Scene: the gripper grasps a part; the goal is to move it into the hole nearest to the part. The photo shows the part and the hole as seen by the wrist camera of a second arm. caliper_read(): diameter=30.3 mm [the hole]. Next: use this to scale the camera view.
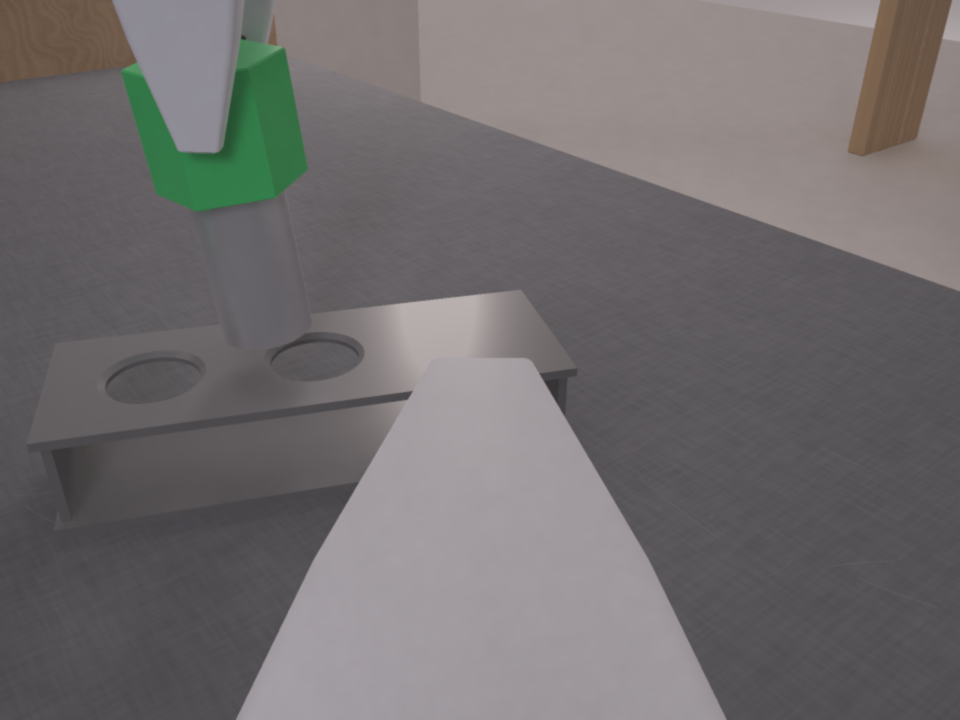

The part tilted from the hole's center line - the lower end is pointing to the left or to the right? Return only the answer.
right
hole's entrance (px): (314, 355)
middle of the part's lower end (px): (268, 327)
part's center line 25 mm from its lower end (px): (252, 260)
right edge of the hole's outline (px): (358, 350)
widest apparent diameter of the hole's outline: 89 px
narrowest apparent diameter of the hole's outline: 43 px
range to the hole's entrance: 31.2 cm
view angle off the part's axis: 62 deg
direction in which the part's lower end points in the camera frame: [0.08, 0.84, 0.54]
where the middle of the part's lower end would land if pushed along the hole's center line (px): (271, 355)
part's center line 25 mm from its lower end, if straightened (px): (259, 258)
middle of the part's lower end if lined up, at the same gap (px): (311, 327)
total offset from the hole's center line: 14.7 mm
